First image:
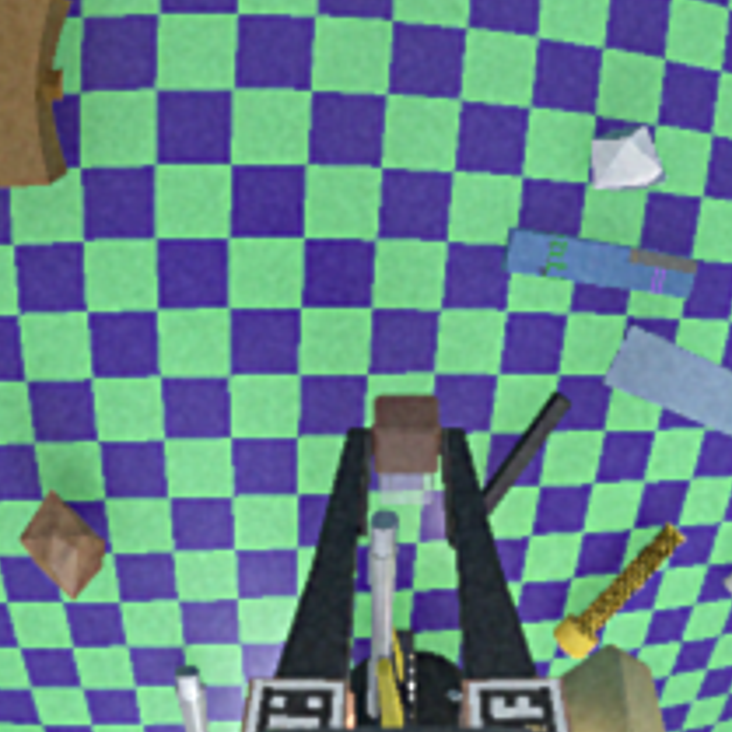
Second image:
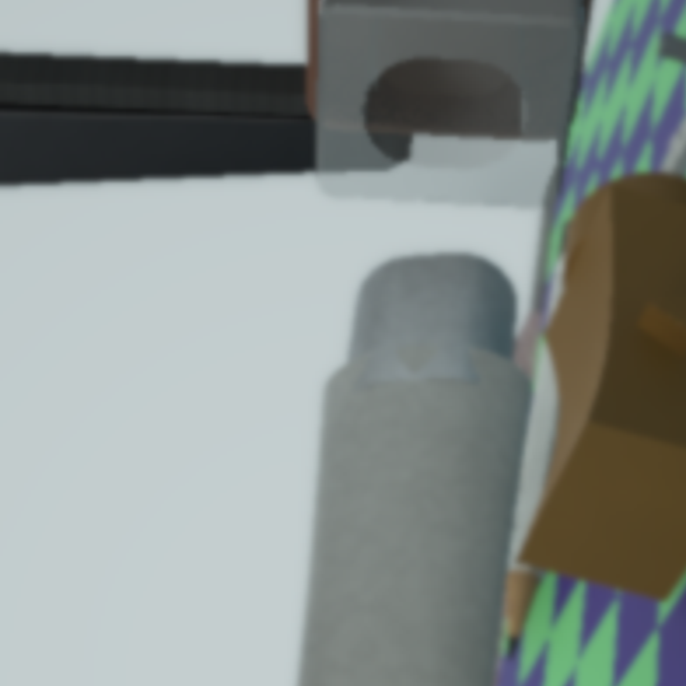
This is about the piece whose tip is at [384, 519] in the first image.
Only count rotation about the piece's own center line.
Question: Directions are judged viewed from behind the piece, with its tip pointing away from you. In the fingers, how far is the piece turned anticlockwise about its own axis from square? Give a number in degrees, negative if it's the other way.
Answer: +12

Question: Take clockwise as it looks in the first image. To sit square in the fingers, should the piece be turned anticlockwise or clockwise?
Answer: Anticlockwise
